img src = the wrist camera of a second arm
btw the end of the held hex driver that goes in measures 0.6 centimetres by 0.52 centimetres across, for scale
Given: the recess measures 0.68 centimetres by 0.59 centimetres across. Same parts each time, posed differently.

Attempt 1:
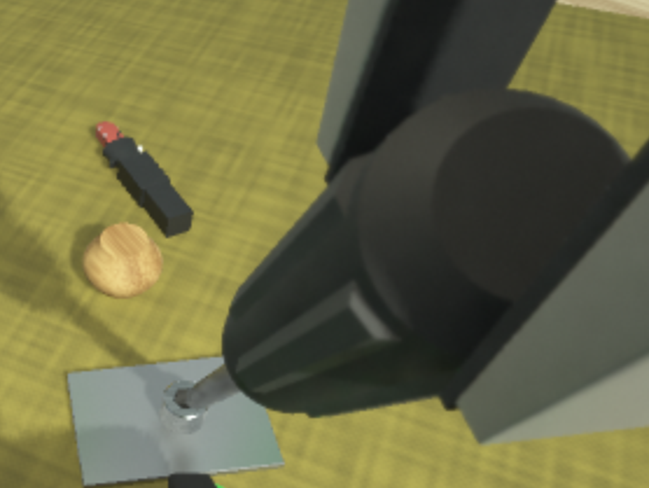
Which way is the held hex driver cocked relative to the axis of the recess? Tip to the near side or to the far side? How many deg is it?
Far side, 27.3 degrees
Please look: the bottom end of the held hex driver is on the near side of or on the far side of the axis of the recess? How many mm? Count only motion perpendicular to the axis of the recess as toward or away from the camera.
Near side, 3.3 mm
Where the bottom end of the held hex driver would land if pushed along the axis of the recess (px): (193, 411)

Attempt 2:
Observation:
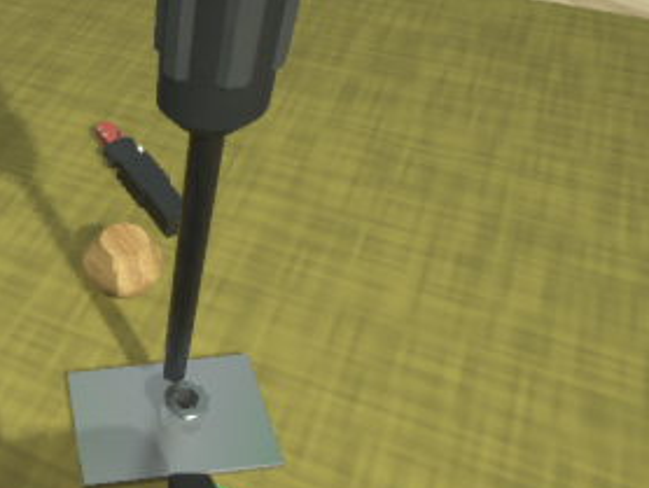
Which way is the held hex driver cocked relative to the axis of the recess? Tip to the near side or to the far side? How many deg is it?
Near side, 1.1 degrees
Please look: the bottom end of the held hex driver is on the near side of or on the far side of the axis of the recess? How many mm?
Far side, 4.2 mm
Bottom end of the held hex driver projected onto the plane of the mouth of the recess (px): (172, 381)

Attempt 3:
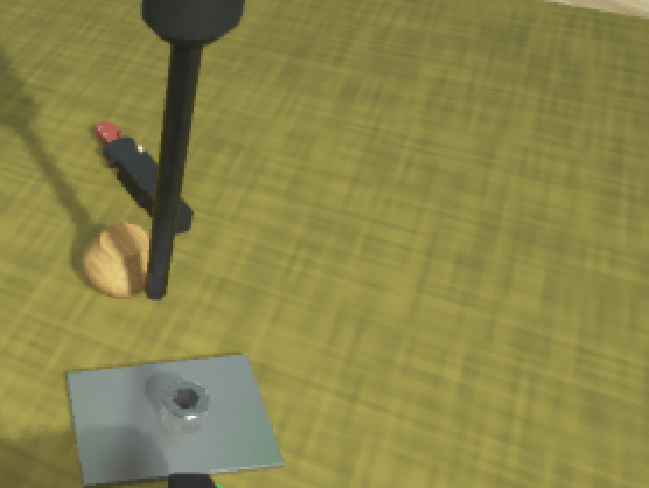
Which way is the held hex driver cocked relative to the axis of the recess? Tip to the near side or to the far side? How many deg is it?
0.0 degrees
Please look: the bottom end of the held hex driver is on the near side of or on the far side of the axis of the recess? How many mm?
Far side, 29.5 mm
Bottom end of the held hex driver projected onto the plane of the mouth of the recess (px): (153, 303)

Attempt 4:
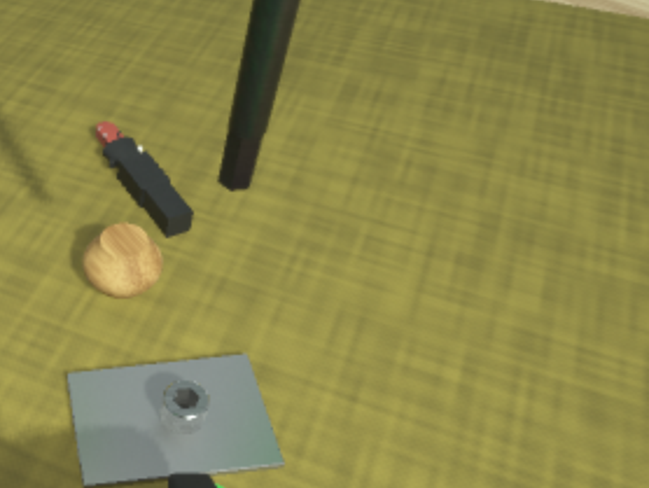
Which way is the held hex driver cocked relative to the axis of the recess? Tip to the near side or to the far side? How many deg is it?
Near side, 0.2 degrees
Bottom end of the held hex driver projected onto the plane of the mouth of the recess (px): (185, 398)

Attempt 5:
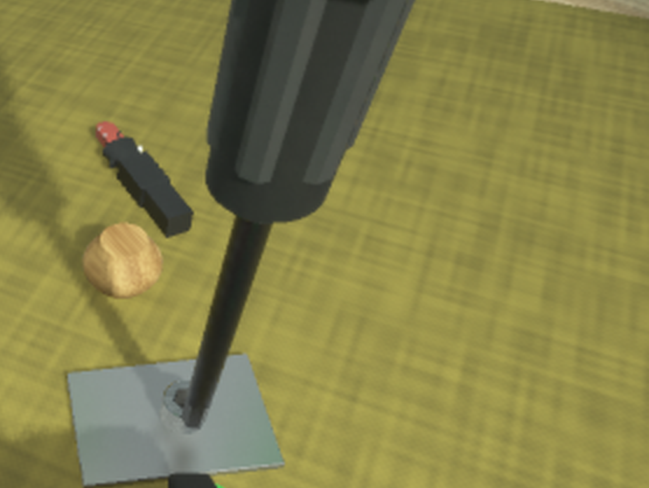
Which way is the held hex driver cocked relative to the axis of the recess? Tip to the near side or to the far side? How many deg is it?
Far side, 2.4 degrees
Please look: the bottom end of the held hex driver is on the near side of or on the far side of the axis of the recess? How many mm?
Near side, 5.9 mm
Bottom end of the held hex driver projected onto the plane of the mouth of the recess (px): (192, 420)

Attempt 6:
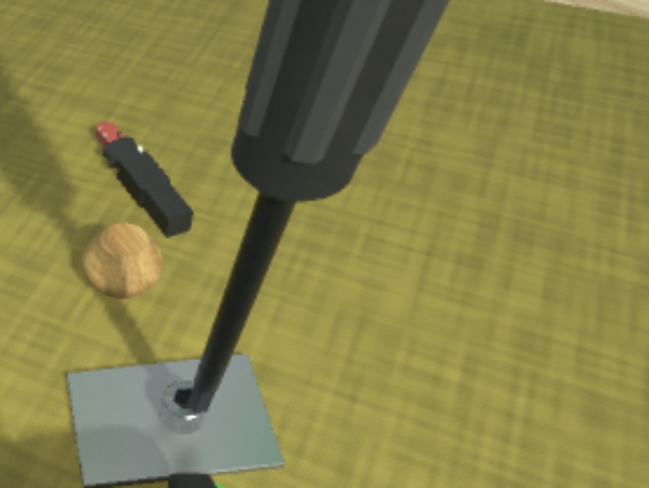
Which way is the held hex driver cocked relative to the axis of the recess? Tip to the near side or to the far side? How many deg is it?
Far side, 2.6 degrees
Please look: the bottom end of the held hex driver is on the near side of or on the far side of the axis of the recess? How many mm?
Near side, 2.6 mm
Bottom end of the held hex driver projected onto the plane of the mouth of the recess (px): (197, 409)

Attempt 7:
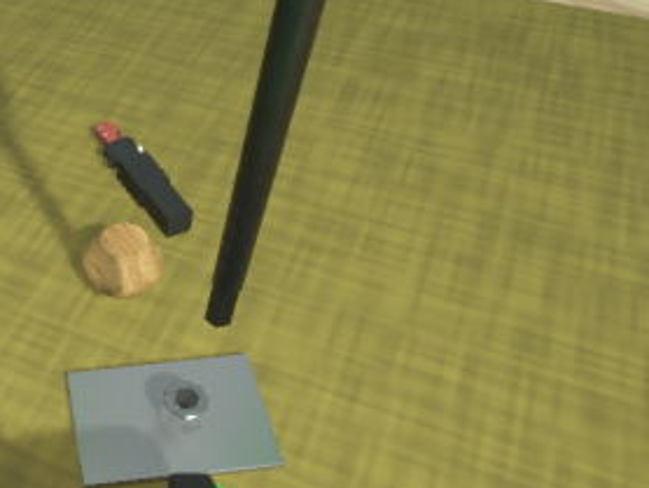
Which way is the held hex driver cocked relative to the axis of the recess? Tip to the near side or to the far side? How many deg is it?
0.0 degrees
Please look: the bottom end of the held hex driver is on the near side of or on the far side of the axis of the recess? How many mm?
Near side, 2.9 mm
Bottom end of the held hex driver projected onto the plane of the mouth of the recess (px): (194, 410)

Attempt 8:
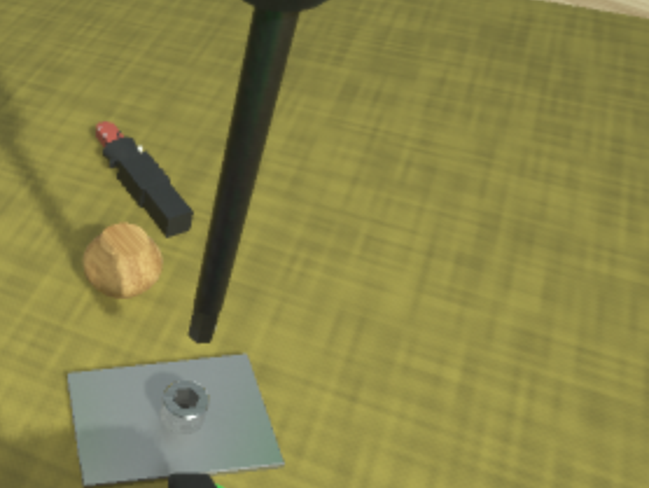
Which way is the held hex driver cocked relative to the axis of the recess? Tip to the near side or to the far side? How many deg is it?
0.0 degrees
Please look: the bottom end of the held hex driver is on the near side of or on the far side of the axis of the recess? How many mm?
0.0 mm
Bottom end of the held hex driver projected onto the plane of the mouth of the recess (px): (186, 398)
